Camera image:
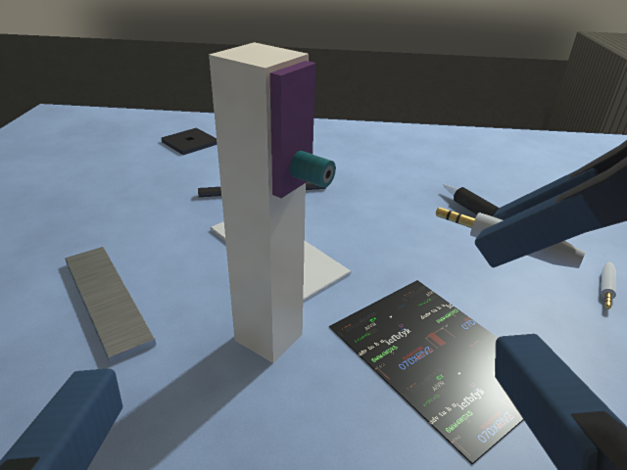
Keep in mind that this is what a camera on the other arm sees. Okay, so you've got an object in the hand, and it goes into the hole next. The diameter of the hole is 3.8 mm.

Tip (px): x=436, y=211
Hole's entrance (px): x=328, y=174
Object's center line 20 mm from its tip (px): x=492, y=230
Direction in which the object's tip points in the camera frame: [-0.82, -0.34, 0.46]
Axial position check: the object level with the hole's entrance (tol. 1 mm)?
No
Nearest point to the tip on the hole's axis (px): x=436, y=211
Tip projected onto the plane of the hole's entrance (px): x=328, y=174
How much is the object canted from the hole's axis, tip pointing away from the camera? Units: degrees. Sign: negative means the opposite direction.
0
